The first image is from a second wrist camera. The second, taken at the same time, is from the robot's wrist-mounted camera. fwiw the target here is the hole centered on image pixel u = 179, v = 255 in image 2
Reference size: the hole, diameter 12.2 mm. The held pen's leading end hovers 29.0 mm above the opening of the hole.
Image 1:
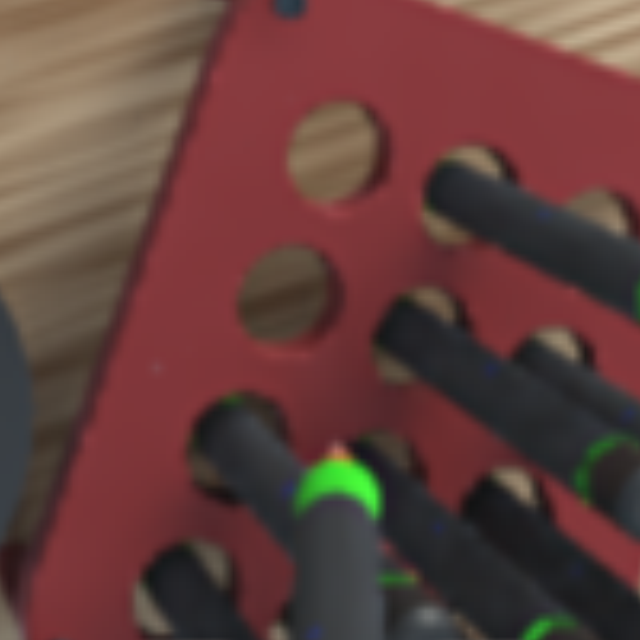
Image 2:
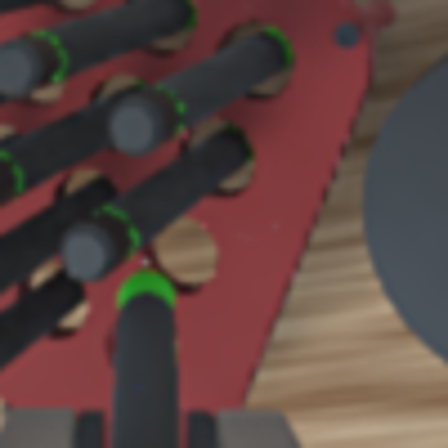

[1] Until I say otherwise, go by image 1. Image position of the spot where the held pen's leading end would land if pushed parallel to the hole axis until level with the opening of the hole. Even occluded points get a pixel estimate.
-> (252, 369)

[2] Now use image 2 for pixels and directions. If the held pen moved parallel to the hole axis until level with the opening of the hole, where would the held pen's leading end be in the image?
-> (207, 212)

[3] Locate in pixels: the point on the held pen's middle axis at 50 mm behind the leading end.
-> (146, 412)

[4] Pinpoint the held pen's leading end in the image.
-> (146, 263)

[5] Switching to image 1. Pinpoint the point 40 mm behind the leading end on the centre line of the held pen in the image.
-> (336, 611)

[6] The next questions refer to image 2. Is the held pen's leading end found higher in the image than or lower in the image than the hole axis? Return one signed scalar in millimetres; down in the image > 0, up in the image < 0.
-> -7.1

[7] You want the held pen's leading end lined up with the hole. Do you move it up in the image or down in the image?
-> Down

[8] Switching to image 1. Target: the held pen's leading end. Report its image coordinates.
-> (337, 449)

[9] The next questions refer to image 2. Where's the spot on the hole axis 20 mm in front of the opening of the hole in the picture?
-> (137, 292)

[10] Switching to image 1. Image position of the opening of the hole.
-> (291, 301)

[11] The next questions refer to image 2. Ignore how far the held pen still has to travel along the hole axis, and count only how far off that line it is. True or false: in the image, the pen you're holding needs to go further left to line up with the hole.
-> True

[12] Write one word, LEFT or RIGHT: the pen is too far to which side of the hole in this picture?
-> RIGHT

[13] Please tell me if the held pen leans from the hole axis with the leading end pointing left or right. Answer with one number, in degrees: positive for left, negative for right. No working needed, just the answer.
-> 19

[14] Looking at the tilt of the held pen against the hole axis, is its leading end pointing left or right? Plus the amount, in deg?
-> Left, 19 degrees

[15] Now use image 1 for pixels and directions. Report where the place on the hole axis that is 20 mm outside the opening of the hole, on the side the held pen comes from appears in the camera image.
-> (350, 348)

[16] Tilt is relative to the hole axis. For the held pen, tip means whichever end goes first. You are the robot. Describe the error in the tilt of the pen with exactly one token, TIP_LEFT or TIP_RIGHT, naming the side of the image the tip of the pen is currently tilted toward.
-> TIP_RIGHT
